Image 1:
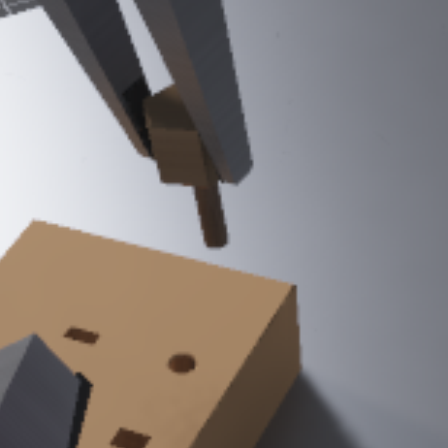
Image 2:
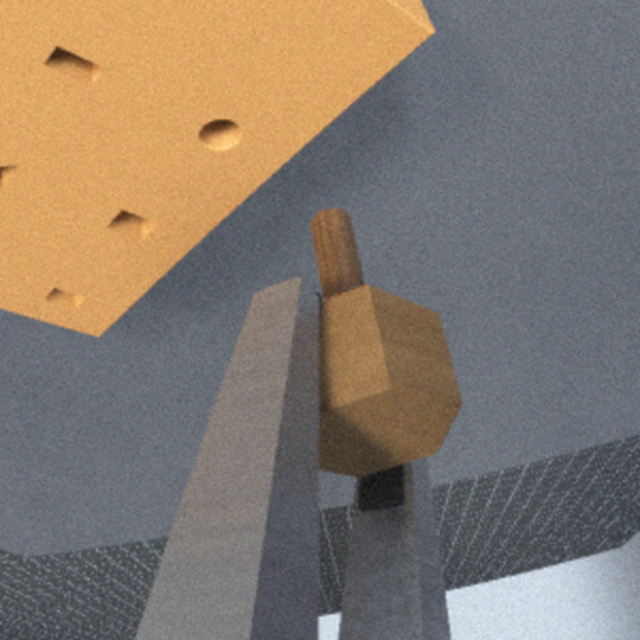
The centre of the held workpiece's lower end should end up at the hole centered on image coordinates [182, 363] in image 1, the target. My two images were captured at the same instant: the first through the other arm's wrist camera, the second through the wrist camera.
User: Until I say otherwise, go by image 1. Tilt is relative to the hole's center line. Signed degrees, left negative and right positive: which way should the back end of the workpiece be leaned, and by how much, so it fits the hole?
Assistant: +3.3°

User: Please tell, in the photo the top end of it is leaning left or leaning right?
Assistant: left

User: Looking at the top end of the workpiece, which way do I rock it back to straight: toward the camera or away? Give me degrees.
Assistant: Toward the camera, 4.6°

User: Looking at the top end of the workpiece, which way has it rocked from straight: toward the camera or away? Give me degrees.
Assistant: Away from the camera, 4.6°

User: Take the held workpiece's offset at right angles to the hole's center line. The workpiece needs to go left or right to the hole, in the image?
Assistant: Left

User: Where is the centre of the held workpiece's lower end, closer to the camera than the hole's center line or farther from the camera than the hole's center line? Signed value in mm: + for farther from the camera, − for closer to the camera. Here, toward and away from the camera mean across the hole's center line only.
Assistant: 7.7

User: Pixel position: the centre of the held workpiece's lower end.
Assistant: [216, 241]

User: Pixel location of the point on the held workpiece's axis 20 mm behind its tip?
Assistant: [197, 145]

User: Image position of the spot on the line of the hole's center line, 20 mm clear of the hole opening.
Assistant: [169, 285]

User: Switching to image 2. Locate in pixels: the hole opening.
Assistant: [220, 135]

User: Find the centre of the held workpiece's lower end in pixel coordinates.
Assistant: [331, 222]

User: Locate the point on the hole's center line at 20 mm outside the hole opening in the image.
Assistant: [234, 248]

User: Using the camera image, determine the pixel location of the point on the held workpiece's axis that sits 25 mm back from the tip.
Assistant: [366, 408]

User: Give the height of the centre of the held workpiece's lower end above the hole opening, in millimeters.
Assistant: 22.5 mm

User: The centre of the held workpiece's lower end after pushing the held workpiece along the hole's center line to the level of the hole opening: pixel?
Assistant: [301, 95]

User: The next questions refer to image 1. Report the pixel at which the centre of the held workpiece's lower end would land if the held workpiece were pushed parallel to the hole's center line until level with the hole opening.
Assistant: [228, 331]

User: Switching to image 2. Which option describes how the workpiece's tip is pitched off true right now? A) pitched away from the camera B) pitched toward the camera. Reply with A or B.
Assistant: A

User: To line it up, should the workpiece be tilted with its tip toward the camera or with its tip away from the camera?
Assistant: Tilt it 5.3° with its tip toward the camera.

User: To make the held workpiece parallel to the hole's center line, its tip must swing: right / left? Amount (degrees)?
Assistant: left, 1.9°

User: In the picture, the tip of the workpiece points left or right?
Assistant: right
